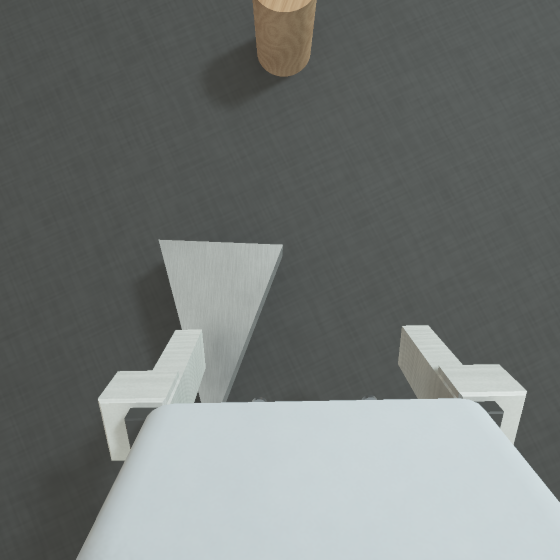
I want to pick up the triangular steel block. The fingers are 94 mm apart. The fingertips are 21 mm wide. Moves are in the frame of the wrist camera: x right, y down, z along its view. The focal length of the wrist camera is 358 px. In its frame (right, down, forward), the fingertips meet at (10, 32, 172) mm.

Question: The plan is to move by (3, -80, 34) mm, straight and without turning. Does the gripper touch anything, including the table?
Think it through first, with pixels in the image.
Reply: Path of the gripper's tip: (301, 346) to (303, 196)
Height above the table: 73 mm to 47 mm
Nothing is in the way.
Answer: No

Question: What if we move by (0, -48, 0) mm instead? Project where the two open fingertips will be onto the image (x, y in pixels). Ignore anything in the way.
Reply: (204, 248) and (399, 245)

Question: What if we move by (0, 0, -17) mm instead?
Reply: (195, 356) and (413, 352)
